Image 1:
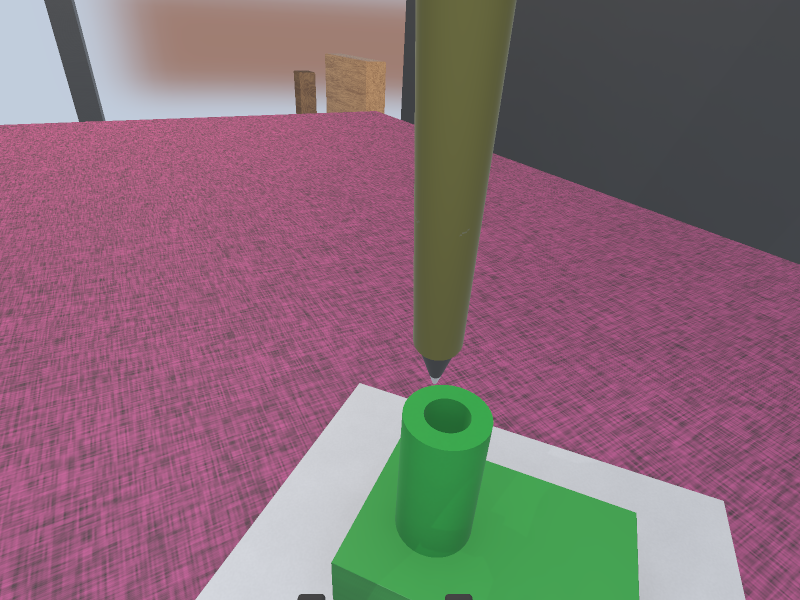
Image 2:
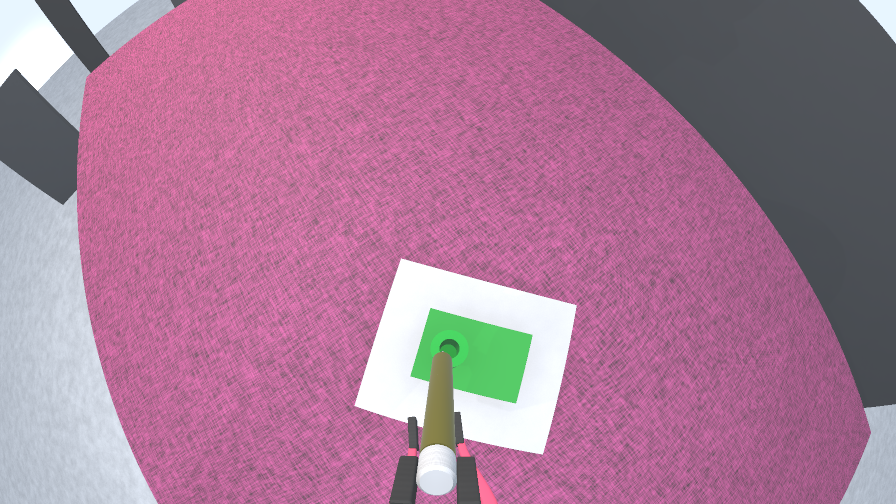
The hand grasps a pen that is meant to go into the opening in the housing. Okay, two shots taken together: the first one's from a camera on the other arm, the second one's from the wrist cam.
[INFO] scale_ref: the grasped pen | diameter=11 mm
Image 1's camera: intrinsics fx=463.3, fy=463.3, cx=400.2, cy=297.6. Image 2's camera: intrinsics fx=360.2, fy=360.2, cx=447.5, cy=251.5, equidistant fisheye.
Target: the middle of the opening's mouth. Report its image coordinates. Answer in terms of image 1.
(447, 415)
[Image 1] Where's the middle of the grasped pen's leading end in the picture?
(434, 382)
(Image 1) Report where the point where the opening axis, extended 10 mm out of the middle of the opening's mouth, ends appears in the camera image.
(451, 386)
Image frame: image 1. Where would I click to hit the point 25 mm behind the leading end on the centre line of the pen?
(439, 322)
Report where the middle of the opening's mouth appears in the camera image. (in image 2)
(449, 348)
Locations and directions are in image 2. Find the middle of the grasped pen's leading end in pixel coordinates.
(442, 351)
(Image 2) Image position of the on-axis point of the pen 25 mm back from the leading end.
(442, 364)
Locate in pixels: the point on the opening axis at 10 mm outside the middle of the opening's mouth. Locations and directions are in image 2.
(449, 347)
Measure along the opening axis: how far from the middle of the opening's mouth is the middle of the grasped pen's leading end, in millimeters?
13 mm
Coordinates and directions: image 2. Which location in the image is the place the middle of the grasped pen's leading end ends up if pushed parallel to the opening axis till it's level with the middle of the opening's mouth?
(442, 353)
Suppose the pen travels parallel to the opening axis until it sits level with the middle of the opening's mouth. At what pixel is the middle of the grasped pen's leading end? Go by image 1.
(430, 420)
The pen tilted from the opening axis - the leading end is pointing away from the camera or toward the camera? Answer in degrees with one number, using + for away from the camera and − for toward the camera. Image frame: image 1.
20.3
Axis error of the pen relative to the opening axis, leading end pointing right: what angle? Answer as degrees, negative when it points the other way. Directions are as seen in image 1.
0.4
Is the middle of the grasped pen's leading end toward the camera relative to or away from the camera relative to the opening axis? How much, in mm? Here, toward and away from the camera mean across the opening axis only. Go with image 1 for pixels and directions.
3 mm toward
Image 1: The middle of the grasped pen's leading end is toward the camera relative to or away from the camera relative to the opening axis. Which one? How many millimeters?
3 mm toward
